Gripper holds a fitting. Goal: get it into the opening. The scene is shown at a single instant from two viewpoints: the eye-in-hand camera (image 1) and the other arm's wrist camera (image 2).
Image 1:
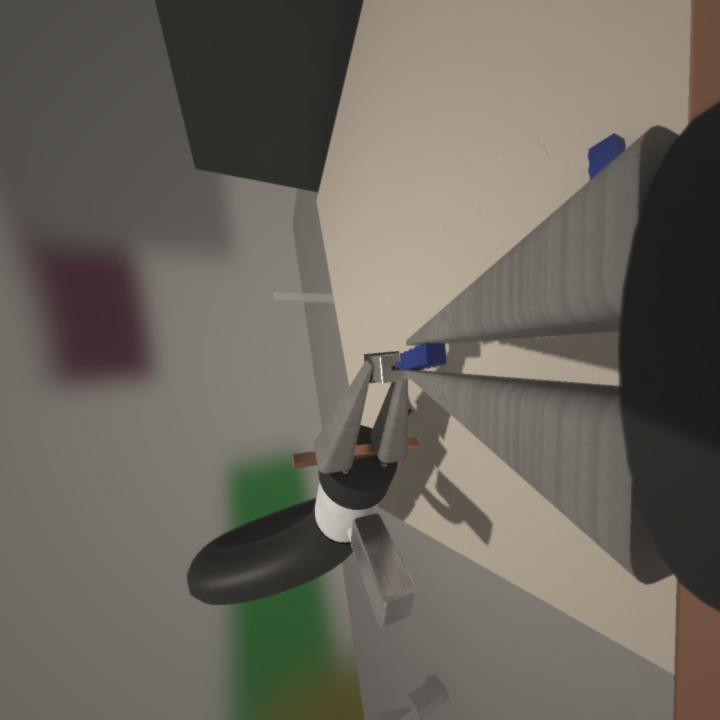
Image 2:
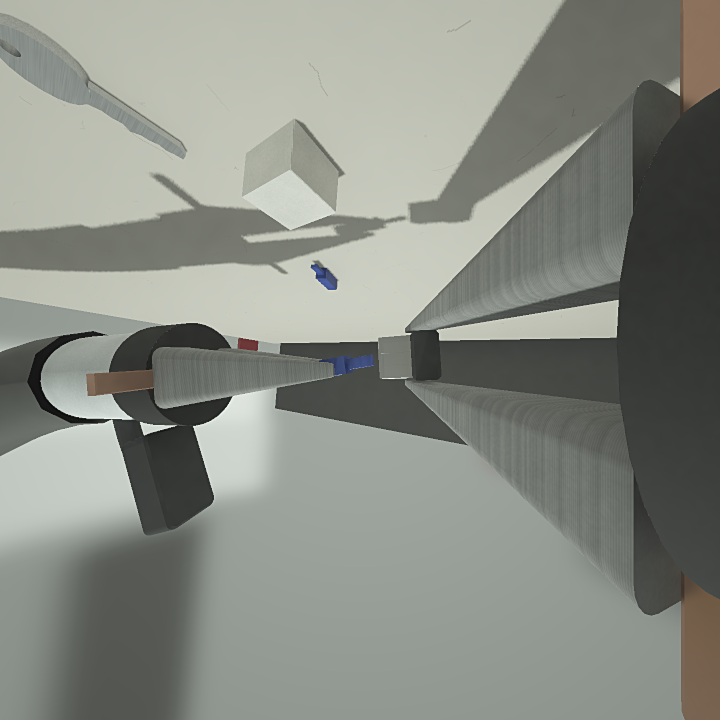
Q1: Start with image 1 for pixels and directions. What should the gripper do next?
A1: Tilt the fitting's tail end 8° down in the image and 7° farther from the camera, pivoting on its tip. Twist it 7° counterclockwise, as seen from its tail end. Move the fitting 1.8 mm down in the image. Then push it straight in.
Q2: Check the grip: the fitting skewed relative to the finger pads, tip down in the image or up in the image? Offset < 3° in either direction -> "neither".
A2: Down
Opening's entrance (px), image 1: (396, 368)
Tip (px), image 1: (399, 365)
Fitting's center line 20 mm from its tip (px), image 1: (413, 360)
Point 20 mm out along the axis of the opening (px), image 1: (412, 369)
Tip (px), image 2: (372, 360)
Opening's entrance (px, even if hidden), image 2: (381, 359)
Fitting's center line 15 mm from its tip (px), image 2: (347, 364)
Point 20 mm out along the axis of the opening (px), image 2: (343, 361)
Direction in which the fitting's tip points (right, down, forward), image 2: [0.91, -0.16, -0.39]
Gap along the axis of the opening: 4.8 mm
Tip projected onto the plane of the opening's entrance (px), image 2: (382, 359)
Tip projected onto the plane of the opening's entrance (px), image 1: (396, 365)
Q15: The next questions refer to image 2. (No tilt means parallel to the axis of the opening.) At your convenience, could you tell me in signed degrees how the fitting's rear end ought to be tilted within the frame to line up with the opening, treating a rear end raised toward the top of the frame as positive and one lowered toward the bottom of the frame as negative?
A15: +6°
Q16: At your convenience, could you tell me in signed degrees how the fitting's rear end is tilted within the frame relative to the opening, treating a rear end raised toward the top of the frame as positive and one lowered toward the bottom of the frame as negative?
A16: -6°
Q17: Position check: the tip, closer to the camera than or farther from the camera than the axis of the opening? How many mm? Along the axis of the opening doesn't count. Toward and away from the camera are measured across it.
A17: 1.8 mm farther
